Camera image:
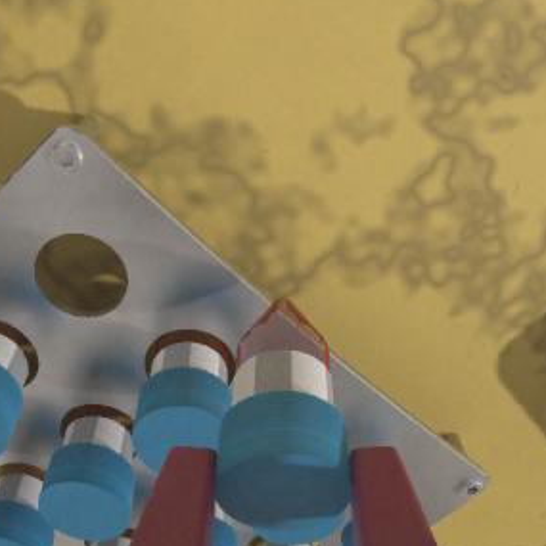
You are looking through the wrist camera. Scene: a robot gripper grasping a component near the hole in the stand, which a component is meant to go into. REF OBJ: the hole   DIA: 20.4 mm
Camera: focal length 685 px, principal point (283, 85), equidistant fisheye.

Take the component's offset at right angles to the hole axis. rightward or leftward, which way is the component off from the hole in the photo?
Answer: rightward
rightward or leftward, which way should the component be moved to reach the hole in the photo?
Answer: leftward
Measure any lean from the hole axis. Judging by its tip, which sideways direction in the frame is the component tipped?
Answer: Right
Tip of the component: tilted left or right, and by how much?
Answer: Right by 2°
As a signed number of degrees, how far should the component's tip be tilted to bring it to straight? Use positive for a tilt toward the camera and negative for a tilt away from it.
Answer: -7°
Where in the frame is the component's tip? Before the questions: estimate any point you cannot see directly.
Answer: (282, 305)
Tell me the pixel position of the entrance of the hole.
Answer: (80, 276)
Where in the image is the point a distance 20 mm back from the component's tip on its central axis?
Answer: (282, 374)
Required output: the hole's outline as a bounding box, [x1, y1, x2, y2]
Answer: [34, 233, 127, 317]
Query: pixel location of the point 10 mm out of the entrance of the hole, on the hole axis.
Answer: (70, 300)
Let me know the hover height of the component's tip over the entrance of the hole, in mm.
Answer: 9
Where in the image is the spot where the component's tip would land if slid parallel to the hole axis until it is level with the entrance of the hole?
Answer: (279, 283)
